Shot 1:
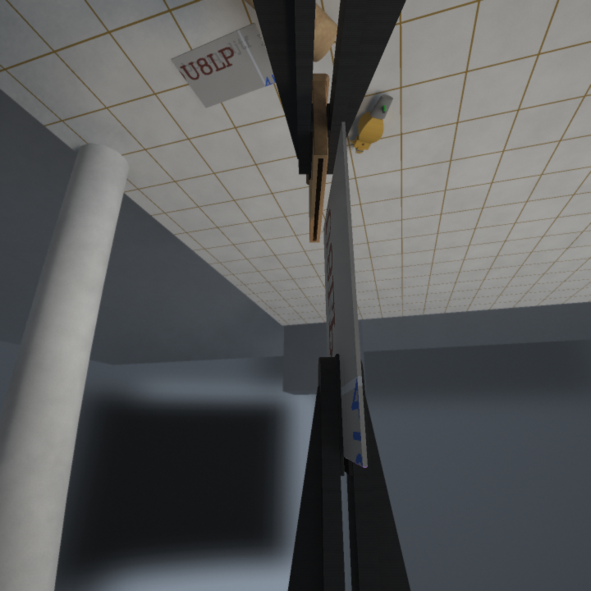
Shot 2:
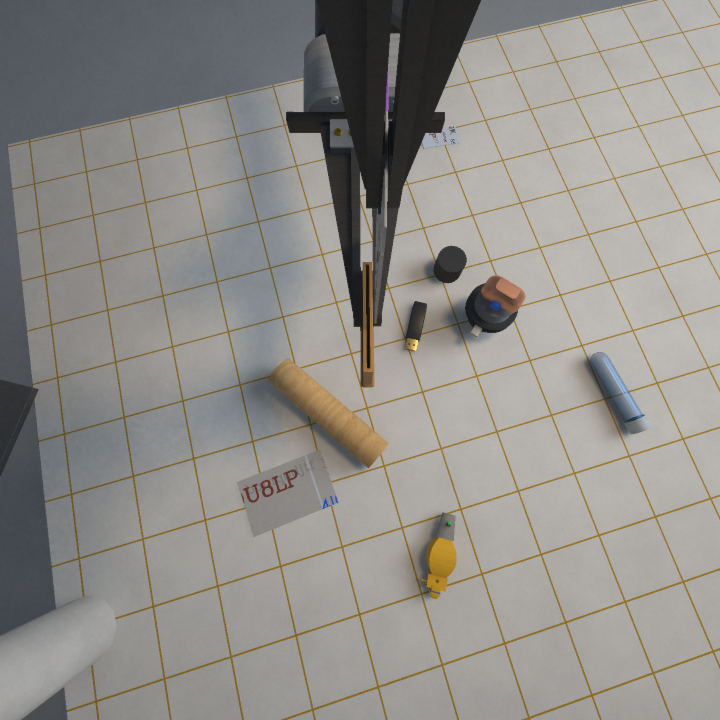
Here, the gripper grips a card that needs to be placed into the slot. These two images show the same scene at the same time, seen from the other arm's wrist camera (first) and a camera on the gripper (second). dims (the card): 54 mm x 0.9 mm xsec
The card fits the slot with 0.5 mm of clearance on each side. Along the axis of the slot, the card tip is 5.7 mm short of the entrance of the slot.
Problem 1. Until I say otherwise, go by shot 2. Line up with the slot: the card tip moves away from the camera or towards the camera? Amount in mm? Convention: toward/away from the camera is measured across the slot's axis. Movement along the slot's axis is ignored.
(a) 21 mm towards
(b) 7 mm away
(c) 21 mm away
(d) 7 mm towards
a

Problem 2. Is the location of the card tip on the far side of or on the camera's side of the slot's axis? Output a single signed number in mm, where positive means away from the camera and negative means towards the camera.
21

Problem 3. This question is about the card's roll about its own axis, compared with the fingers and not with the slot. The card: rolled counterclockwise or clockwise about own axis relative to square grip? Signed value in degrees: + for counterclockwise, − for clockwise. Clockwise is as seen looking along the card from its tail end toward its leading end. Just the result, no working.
-1

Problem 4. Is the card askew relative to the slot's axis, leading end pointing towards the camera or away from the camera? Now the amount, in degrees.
0°

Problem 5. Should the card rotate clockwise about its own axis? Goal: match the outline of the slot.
No
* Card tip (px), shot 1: [332, 185]
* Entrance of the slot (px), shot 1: [317, 207]
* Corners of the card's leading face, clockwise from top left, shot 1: [341, 125], [344, 125], [325, 225], [323, 225]
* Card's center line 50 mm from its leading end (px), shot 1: [337, 322]
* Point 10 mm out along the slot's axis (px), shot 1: [317, 227]
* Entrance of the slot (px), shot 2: [368, 314]
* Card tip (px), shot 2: [376, 272]
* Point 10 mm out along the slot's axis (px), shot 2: [368, 307]
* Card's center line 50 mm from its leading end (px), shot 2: [380, 214]
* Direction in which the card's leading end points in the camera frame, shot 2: [-0.01, 0.24, 0.97]
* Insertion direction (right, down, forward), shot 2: [-0.01, 0.24, 0.97]
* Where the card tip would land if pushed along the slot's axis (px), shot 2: [375, 276]
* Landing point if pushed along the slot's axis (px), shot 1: [331, 172]
